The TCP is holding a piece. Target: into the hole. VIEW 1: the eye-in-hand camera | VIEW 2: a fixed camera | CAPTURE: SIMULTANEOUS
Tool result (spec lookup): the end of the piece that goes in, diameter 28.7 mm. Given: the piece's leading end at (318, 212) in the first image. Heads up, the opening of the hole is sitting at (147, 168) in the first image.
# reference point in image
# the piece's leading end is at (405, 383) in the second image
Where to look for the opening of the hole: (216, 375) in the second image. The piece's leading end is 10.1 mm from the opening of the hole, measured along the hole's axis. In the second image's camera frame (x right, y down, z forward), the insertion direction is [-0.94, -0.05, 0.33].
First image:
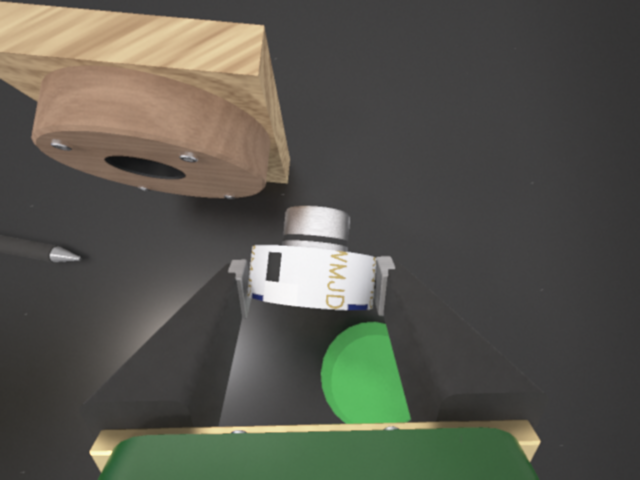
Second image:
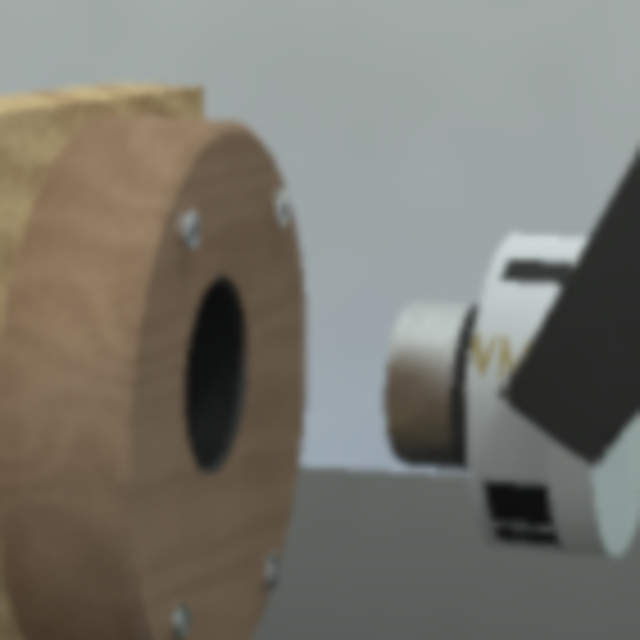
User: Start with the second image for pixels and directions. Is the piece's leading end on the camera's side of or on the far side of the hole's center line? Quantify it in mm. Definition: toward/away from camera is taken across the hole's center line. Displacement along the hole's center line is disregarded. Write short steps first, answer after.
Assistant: The second image: leading end at (405, 383), hole at (216, 375)
The first image: leading end at (318, 212), hole at (147, 168)
Let g be the gap along the axis, d the offset away from the second image's camera, and s the offset downward in the second image
s ≈ -0.9 mm
In the second image it looks 32.8 mm out along the axis: 0.95 g + 0.31 d = 32.8
In the first image it looks 69.4 mm across the axis (right is positive): 0.94 d + 0.34 s = 69.4
Solving: g = 10.3 mm, d = 74.2 mm
Answer: Far side, 74.2 mm
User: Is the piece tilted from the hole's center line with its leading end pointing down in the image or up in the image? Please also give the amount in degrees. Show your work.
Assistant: Leading end at (405, 383)
10 mm back along its center line: (461, 387)
If it were straight, that would be at (461, 387)
The difference has a component of 0.0 px down in the image
At about 5.8 px/mm, that's 0.0 / 5.8 = 0.0 mm
Its tail end leans asin(0.0 / 10) = 0° that way
Answer: 0 degrees
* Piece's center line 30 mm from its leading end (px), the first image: (311, 280)
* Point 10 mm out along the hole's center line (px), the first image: (143, 191)
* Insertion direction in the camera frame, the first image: [0.10, -0.99, 0.10]
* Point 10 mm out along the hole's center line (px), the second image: (278, 379)
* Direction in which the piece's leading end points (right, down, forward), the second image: [-0.94, -0.05, 0.33]
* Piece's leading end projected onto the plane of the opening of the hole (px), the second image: (350, 379)
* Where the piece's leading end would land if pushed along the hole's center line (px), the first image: (320, 190)
